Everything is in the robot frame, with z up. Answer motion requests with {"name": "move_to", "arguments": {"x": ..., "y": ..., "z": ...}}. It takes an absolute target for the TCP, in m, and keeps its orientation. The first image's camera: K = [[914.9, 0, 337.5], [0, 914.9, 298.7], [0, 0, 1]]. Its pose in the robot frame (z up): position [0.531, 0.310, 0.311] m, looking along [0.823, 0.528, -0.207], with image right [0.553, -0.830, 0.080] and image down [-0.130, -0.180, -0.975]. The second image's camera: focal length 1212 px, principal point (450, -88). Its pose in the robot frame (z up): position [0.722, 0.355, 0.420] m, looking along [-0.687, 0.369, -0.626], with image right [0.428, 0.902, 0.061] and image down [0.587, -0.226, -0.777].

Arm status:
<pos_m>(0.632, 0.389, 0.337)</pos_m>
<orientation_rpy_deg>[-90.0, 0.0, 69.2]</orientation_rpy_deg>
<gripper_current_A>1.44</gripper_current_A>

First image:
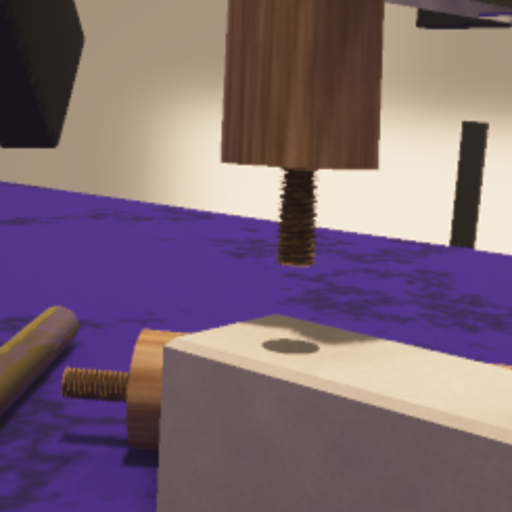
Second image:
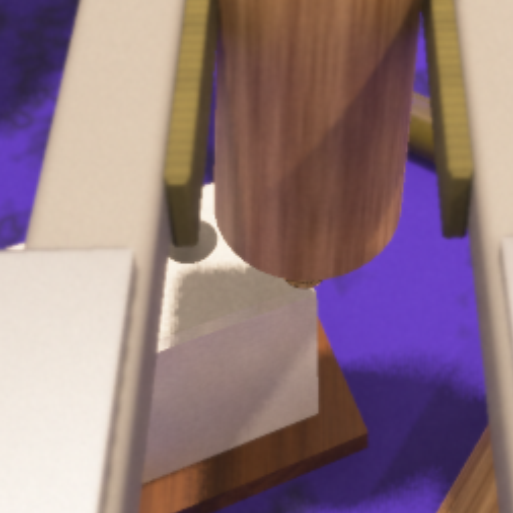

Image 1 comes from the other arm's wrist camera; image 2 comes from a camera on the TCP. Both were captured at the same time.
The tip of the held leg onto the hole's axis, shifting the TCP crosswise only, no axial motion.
{"name": "move_to", "arguments": {"x": 0.617, "y": 0.378, "z": 0.337}}
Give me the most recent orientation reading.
[-90.0, 0.0, 69.2]
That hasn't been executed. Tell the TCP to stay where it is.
{"name": "move_to", "arguments": {"x": 0.632, "y": 0.389, "z": 0.337}}
